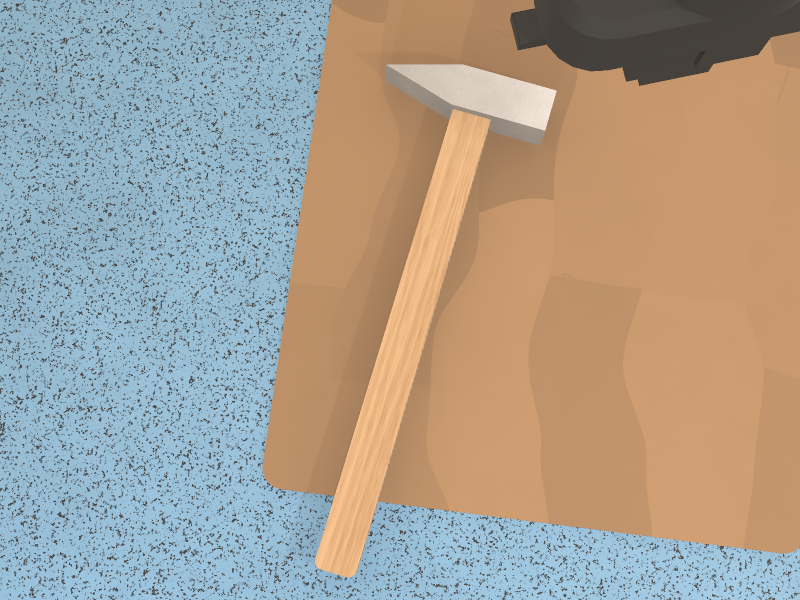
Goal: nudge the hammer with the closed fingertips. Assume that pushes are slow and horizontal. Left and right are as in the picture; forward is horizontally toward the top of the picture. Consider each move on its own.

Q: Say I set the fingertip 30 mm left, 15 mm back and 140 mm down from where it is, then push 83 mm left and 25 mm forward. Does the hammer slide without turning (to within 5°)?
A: No.

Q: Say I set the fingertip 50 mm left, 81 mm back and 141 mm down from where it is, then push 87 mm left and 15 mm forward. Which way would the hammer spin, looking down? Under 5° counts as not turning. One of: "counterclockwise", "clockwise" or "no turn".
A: clockwise

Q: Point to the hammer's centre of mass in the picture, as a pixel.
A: (471, 135)

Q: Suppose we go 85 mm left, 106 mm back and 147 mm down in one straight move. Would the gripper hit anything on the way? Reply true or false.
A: true

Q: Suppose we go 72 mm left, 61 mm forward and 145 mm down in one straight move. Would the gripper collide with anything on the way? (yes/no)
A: yes
